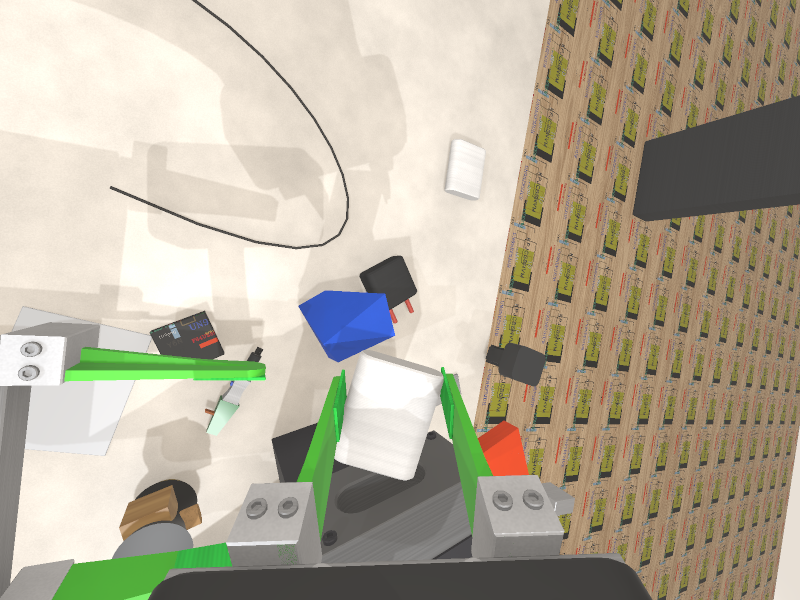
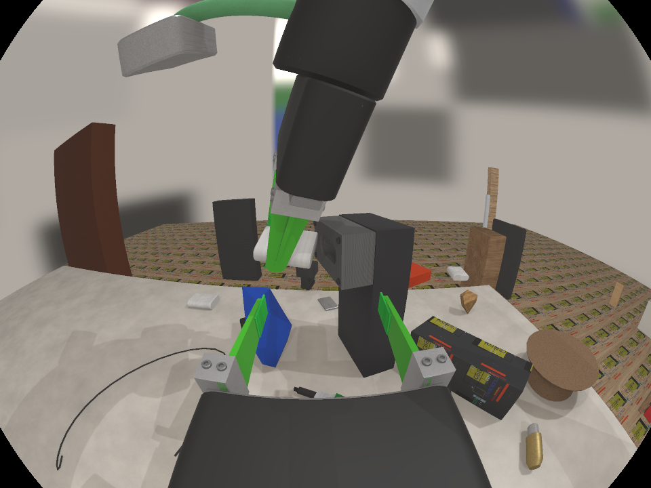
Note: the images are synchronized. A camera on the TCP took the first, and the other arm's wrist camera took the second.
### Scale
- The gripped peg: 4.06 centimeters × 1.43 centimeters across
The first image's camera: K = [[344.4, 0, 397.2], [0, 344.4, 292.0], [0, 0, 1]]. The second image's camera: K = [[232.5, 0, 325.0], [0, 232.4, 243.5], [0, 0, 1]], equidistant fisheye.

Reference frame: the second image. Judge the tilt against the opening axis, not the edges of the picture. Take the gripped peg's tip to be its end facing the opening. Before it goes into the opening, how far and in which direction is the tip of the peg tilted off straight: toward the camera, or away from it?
21° toward the camera

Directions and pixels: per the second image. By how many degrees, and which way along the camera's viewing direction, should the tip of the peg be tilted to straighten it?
21° away from the camera

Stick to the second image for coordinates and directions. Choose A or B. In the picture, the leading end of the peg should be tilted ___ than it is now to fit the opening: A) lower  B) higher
B

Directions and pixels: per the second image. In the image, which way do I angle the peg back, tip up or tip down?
Tip up

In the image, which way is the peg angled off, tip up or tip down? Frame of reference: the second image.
Tip down

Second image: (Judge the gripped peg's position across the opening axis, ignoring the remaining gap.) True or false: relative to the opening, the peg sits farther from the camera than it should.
False

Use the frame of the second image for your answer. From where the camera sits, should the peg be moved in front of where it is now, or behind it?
behind
